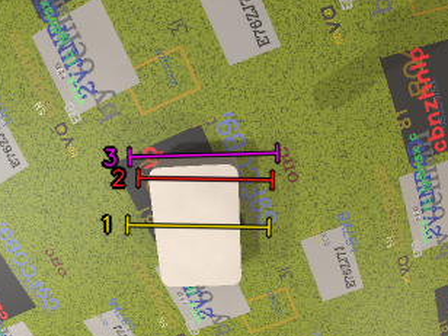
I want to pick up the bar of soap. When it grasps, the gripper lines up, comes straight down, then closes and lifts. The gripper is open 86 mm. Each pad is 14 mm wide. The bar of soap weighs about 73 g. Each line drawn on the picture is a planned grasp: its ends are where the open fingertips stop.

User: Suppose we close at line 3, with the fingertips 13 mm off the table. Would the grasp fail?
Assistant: Yes.
